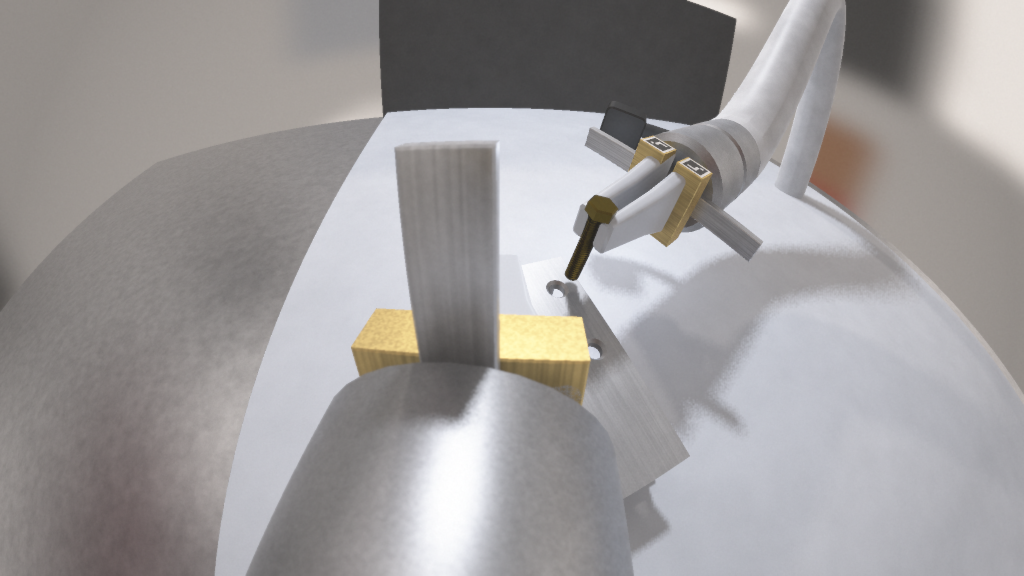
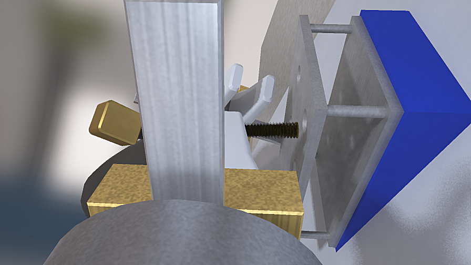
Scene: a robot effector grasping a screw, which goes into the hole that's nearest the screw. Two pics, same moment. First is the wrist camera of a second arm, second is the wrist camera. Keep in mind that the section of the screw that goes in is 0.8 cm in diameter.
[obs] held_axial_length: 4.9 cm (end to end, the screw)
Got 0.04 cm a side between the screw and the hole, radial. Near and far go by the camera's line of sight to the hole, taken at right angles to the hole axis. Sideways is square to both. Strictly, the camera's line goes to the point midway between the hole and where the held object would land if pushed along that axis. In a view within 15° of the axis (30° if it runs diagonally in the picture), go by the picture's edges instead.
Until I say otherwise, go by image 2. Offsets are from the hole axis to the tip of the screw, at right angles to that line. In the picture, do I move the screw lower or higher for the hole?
Move it higher in the picture.

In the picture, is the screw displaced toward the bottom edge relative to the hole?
Yes

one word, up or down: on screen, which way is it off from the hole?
down

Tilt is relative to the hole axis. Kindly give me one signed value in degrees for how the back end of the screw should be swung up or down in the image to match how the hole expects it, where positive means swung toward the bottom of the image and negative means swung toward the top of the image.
-3°

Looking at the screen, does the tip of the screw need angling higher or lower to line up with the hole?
Lower

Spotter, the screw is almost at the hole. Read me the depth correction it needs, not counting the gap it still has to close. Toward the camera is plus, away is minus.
-8.5 mm

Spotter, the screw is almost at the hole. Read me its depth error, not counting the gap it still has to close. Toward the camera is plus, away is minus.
+8.5 mm

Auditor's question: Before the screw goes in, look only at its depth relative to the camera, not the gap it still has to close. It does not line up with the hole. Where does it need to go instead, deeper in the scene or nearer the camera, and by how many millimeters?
Deeper in the scene, 8.5 mm
